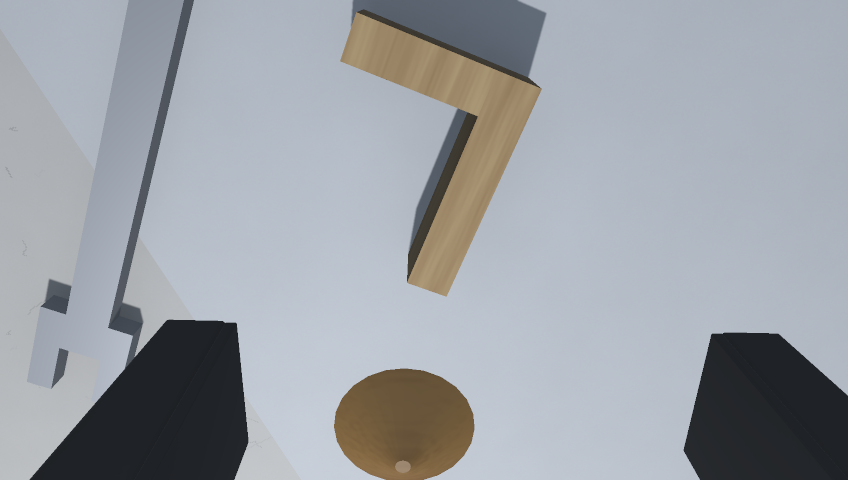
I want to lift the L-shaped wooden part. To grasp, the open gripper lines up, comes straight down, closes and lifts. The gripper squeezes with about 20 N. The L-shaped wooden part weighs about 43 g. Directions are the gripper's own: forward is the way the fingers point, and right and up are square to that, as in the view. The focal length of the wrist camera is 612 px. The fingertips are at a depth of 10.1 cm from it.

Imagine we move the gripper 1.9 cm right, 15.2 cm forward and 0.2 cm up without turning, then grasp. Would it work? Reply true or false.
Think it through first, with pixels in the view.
Open fingertips: (394, 149) and (584, 154)
Their height above the table: 1.3 cm
Way in: clear.
The fingers overlap it by 1.6 cm from their tips.
Width at the pads: 2.4 cm
Once gripped, the pads press on it head-on.
Weight: about 43 g
Center of mass: (450, 138), 1.3 cm horizontally from the middle of where it's gripped
The pads can hold that.
Answer: true
